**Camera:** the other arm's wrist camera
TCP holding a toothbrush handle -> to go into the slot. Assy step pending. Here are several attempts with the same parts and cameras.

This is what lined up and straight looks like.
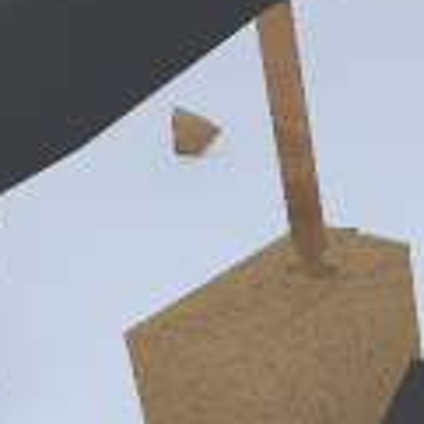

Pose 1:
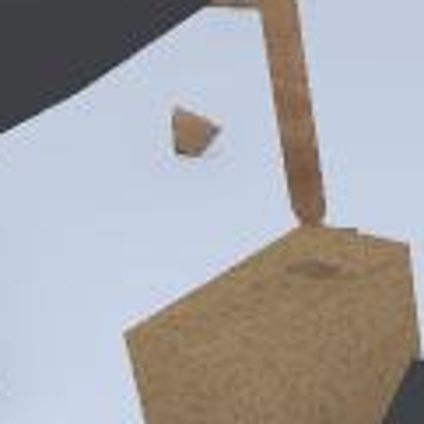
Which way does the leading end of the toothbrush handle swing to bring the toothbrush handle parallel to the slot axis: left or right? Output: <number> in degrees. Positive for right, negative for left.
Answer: 0
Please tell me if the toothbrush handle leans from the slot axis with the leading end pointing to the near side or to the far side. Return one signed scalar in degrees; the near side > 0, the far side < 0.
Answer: 0
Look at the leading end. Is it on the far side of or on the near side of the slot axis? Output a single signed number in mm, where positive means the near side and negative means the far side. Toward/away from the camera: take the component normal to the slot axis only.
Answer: -1
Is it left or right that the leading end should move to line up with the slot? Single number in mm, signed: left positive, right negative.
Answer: 1

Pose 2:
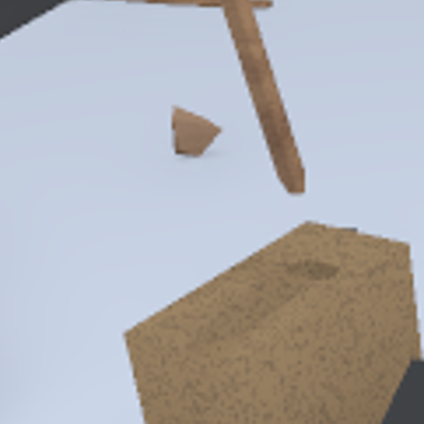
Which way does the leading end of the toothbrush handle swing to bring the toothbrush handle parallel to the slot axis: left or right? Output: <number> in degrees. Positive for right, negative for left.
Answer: -9
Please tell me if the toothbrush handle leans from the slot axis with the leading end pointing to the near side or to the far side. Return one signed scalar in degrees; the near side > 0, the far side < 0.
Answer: 9
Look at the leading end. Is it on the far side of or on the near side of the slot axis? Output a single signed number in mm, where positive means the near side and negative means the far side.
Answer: -2
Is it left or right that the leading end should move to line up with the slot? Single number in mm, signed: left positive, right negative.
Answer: -1

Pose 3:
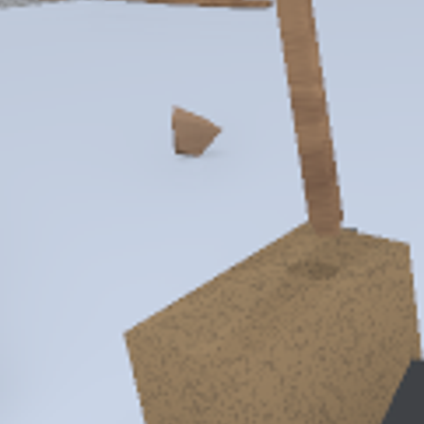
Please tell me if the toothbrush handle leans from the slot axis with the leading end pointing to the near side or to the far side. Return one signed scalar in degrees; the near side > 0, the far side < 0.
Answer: 17
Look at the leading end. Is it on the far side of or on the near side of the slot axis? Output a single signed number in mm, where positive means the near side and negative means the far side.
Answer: -4
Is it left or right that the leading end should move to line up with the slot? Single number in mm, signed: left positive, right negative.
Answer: 4
